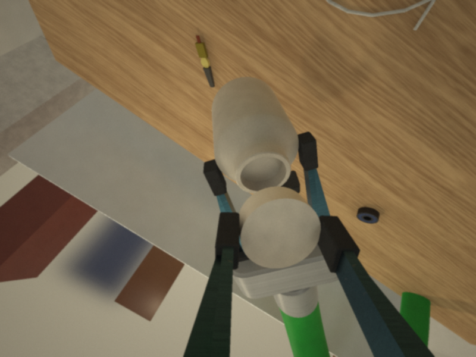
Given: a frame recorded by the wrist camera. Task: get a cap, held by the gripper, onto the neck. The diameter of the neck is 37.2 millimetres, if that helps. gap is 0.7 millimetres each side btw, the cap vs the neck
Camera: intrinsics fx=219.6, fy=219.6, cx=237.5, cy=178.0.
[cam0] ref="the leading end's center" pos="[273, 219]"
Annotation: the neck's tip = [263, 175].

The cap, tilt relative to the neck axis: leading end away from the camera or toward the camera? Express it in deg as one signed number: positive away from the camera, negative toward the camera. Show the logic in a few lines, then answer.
If it were straight, the cap would be seen about 56° from end-on
It's seen about 34° from end-on
Its rear end leans 56 - 34 = 22° toward the camera, so its leading end points away from the camera
=> 22
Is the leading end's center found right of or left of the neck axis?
left
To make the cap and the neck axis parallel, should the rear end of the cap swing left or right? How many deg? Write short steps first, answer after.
Leading end at [273, 219]
10 mm back along its center line: [278, 229]
If it were straight, that would be at [277, 234]
The difference has a component of 1.9 px right
At about 1.87 px/mm, that's 1.9 / 1.87 = 1.0 mm
Its rear end leans asin(1.0 / 10) = 6° that way, so its leading end points left
=> left, 6 degrees
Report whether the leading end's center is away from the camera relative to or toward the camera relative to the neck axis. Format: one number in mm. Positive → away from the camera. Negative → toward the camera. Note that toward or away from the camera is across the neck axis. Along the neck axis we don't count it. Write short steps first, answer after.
Leading end at [273, 219], neck at [263, 175]
Gap along the axis ≈ 30.7 mm
Pushed straight on, it lands at [263, 182]
Its miss has a component of 7.1 px away from the camera
Scale that way ≈ 1.05 px/mm
Offset = 7.1 / 1.05 = 6.8 mm
=> 6.8
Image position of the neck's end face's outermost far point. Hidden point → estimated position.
[268, 192]
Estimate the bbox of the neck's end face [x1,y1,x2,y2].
[236, 153, 290, 193]
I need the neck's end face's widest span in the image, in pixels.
55 px
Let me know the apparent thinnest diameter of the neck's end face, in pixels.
39 px
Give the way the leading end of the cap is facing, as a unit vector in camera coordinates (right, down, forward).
[-0.10, -0.34, 0.94]
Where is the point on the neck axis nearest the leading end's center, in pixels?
[274, 212]
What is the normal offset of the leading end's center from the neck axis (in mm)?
6.9 mm
